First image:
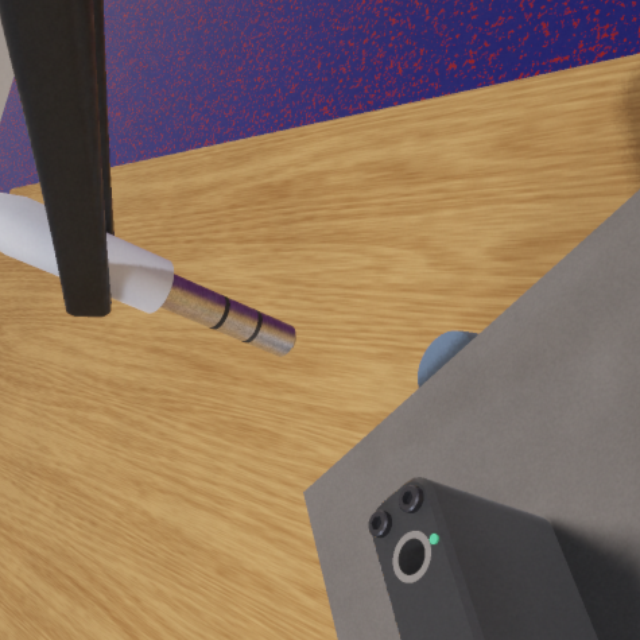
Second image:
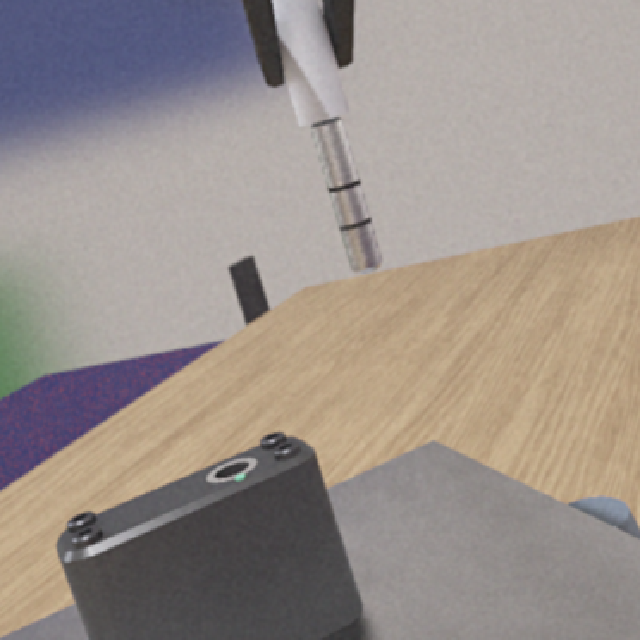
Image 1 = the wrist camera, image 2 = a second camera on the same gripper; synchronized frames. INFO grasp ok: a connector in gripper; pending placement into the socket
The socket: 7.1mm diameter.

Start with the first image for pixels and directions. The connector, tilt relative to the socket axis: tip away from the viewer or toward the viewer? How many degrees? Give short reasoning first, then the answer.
Tip at [288, 342]
50 mm back along its center line: [58, 243]
If it were straight, that would be at [51, 251]
The difference has a component of 3.7 px toward the viewer
At about 2.03 px/mm, that's 3.7 / 2.03 = 1.8 mm
Its back end leans asin(1.8 / 50) = 2° that way, so its tip points away from the viewer
Answer: Away, 2°
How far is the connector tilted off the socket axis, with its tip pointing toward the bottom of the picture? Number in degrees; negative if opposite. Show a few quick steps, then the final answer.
Tip at [288, 342]
50 mm back along its center line: [58, 243]
If it were straight, that would be at [51, 251]
The difference has a component of 8.4 px toward the top of the picture
At about 6.08 px/mm, that's 8.4 / 6.08 = 1.4 mm
Its back end leans asin(1.4 / 50) = 2° that way, so its tip points toward the bottom of the picture
Answer: +2
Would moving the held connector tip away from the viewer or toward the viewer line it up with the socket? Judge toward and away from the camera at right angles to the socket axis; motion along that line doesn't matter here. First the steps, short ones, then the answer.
The first image: tip at [288, 342], socket at [411, 556]
The second image: tip at [368, 270], socket at [232, 470]
Let g be the gap along the axis, d the offset away from the first image's camera, and s the offset downward in the first image
s ≈ -30.9 mm
In the first image it looks 32.2 mm out along the axis: 0.74 g + 0.67 d + 0.07 s = 32.2
In the second image it looks 35.9 mm across the axis (right is positive): 0.63 d - 0.78 s = 35.9
Solving: g = 29.5 mm, d = 18.7 mm
Answer: Toward
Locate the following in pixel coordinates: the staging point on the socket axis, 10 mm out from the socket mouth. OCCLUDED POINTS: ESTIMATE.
[371, 545]
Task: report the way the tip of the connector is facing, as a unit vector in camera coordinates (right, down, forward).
[0.82, 0.27, 0.50]
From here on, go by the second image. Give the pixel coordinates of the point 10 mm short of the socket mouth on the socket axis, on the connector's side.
[216, 422]
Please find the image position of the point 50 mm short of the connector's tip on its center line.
[294, 12]
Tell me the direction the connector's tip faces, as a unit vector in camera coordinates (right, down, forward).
[0.27, 0.95, 0.17]
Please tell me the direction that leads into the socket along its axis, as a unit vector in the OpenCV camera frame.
[0.28, 0.95, 0.13]
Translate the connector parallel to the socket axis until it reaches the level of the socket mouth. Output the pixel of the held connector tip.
[410, 412]
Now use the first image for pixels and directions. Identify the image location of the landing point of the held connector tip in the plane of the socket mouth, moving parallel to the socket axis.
[403, 386]
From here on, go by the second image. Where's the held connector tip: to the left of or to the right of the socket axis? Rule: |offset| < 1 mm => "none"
Right
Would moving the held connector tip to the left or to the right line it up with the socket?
Left
